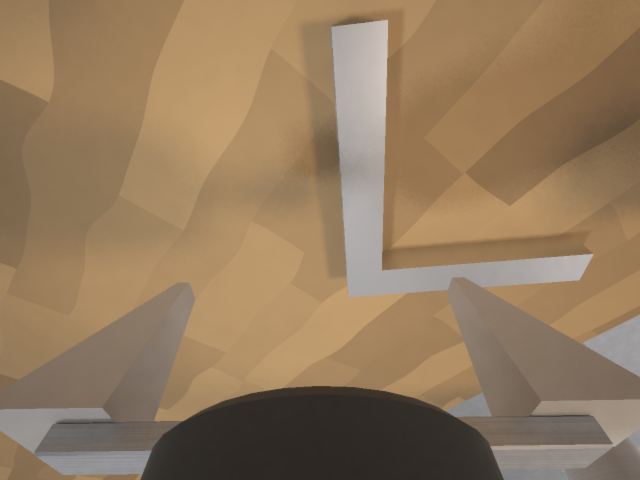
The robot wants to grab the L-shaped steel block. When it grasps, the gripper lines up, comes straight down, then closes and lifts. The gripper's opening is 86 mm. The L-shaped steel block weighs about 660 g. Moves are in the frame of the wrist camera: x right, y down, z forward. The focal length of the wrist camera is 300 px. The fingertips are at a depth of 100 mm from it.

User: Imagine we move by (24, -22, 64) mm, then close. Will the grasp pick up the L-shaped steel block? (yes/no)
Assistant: yes

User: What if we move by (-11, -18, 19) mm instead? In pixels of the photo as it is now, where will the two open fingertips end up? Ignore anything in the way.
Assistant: (185, 236) and (400, 231)

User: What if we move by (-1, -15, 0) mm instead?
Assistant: (190, 245) and (447, 239)

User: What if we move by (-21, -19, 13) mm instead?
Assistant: (151, 234) and (378, 230)

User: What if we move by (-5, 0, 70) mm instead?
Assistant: (235, 269) and (387, 266)

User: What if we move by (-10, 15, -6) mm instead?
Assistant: (152, 340) and (426, 336)

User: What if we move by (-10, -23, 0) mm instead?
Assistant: (162, 221) and (419, 215)

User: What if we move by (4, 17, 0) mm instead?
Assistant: (203, 341) and (460, 337)
